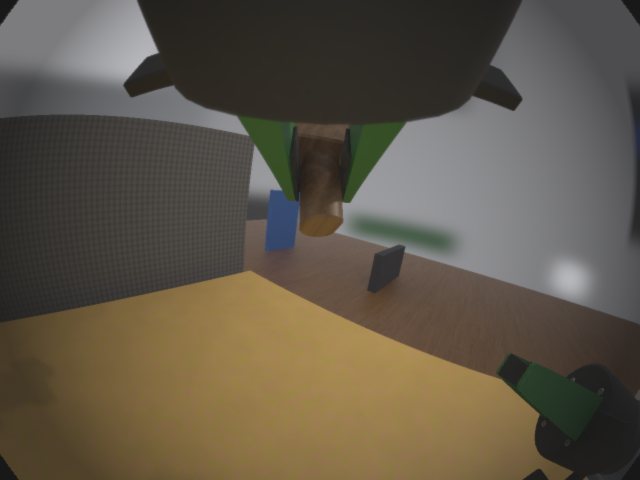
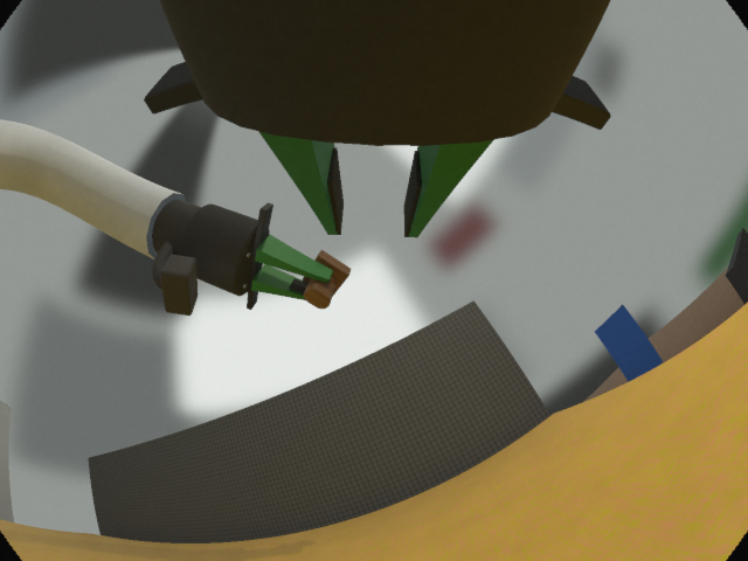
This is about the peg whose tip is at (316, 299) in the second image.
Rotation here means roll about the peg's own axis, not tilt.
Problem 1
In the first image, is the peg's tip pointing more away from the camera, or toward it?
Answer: toward
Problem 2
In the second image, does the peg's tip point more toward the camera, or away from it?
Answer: toward
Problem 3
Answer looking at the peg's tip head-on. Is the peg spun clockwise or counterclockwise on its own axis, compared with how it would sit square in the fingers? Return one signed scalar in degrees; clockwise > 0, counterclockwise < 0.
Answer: 14.9
